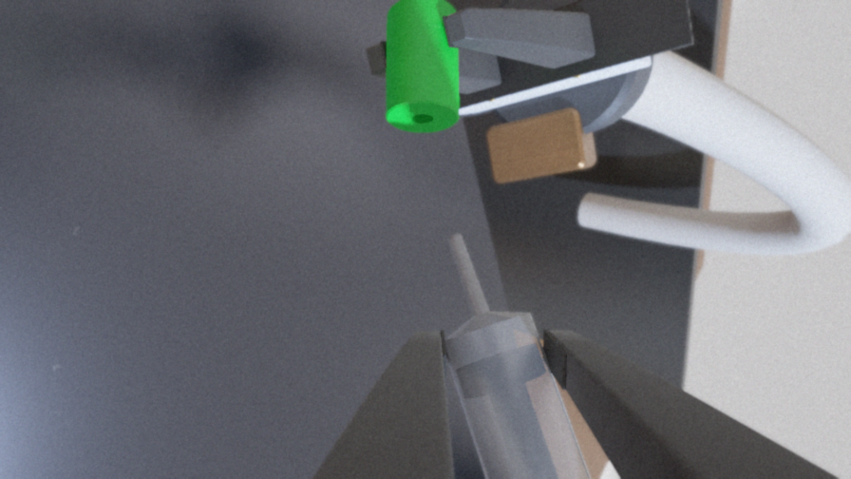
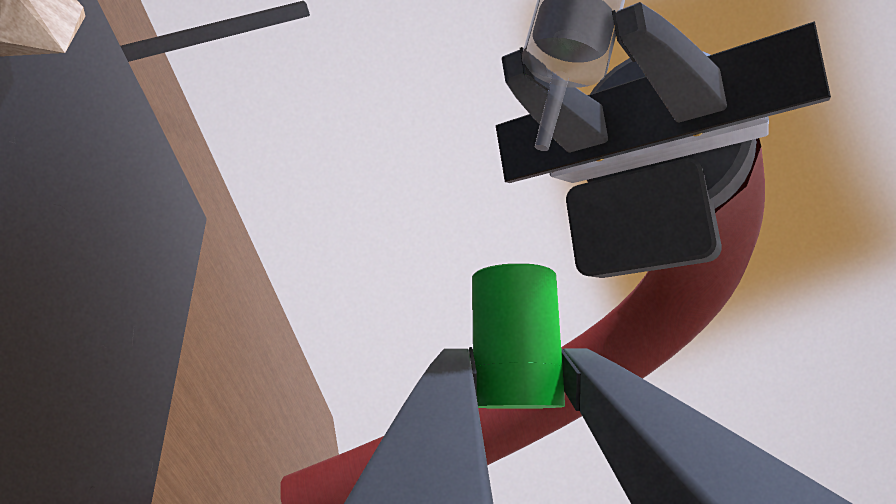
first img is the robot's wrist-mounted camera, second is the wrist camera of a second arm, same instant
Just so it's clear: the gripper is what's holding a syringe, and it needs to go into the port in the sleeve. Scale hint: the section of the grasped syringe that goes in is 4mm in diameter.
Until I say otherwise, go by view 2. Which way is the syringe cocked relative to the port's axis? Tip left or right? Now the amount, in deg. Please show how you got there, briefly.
Tip at (541, 147)
30 mm back along its center line: (572, 30)
If it were straight, that would be at (534, 38)
The difference has a component of 37.6 px right
At about 4.3 px/mm, that's 37.6 / 4.3 = 8.7 mm
Its rear end leans asin(8.7 / 30) = 17° that way, so its tip points left
Answer: left, 17°
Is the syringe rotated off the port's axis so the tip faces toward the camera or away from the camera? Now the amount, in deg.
away, 6°
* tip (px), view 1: (453, 236)
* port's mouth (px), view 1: (422, 118)
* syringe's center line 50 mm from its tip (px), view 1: (533, 465)
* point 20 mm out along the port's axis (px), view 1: (422, 199)
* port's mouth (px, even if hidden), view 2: (513, 275)
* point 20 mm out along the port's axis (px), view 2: (510, 188)
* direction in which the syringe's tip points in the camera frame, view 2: [-0.27, 0.95, -0.17]
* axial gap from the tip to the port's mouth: 29.2 mm
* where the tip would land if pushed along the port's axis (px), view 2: (549, 273)
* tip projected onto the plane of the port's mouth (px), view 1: (452, 113)
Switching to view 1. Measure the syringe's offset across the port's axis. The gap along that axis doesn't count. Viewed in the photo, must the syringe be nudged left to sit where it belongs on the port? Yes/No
Yes
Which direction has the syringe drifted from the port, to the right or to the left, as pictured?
It has drifted to the right.
